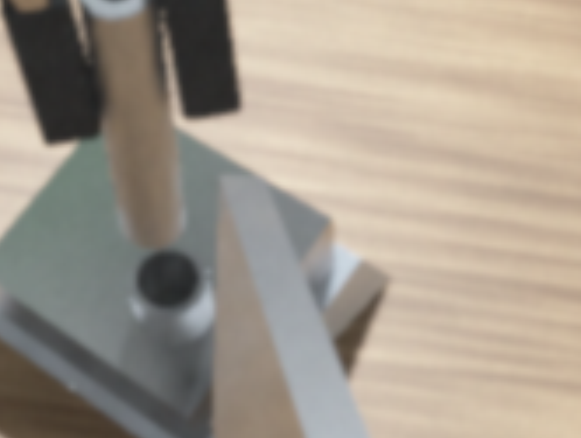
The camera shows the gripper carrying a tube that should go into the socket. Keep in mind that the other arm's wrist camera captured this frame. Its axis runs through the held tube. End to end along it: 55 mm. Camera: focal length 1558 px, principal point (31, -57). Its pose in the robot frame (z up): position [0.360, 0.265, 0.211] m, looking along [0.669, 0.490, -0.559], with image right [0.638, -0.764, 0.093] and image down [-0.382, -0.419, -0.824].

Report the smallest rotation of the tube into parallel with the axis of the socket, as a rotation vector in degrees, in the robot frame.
[-2, -2, -1]
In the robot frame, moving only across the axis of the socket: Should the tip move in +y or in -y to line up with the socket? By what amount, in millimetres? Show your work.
Move right ≈ 0.0 mm, along [0.69, -0.66, 0.31]
Move away from the camera ≈ 0.0 mm, along [0.60, 0.75, 0.27]
y: 0.0 × -0.66 + 0.0 × 0.75 = 0.0 mm
Answer: 0.0 mm
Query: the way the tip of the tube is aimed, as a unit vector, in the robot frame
[0.38, 0.03, -0.92]
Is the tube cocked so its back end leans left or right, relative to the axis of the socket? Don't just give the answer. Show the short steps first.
Tip at (152, 219)
50 mm back along its center line: (120, 11)
If it were straight, that would be at (102, 14)
The difference has a component of 18.4 px right
At about 8.91 px/mm, that's 18.4 / 8.91 = 2.1 mm
Its back end leans asin(2.1 / 50) = 2° that way, so its tip points left
Answer: right
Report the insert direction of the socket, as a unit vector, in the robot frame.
[0.41, 0.00, -0.91]
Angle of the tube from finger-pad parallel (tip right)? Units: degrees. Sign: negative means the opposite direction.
-2
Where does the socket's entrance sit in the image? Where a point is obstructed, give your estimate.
(167, 278)
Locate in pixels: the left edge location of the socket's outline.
(136, 286)
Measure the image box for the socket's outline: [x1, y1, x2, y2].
[135, 249, 199, 308]
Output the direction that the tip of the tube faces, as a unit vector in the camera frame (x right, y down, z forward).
[0.13, 0.60, 0.79]
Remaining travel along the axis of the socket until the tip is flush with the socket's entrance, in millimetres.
19.1 mm
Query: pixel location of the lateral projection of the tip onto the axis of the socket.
(152, 219)
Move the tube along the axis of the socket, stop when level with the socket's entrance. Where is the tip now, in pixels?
(167, 278)
